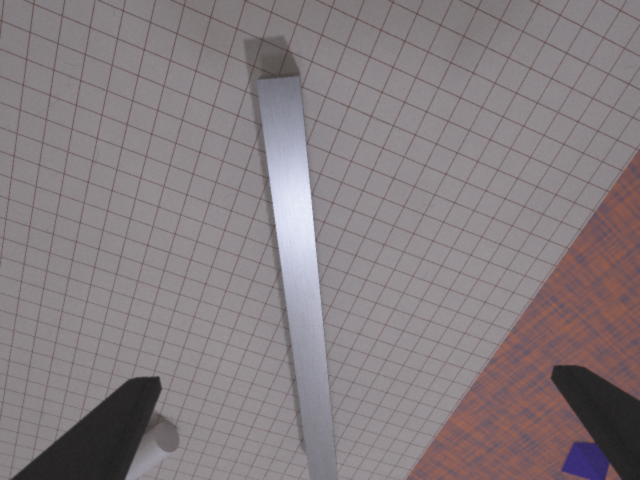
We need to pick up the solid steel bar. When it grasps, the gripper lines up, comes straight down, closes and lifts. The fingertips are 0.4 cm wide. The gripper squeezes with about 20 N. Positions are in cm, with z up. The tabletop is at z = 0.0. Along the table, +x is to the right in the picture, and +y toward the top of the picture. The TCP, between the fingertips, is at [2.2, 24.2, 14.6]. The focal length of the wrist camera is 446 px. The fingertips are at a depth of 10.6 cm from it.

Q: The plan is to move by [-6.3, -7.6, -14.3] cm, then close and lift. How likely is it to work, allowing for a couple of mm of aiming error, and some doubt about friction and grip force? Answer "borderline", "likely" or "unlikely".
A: unlikely
